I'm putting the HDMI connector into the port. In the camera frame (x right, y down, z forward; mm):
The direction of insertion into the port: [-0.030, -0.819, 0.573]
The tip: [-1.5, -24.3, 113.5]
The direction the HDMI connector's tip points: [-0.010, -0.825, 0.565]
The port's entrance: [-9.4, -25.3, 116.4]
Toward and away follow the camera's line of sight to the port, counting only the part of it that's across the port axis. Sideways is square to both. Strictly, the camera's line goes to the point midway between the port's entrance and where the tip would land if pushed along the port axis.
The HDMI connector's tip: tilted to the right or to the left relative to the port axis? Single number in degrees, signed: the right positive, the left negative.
+1
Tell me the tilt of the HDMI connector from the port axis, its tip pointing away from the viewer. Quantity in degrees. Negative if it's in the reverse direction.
-1
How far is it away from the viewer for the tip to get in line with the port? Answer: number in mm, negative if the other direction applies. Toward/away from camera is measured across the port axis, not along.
+2
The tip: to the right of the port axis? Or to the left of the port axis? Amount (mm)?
Right, 8 mm
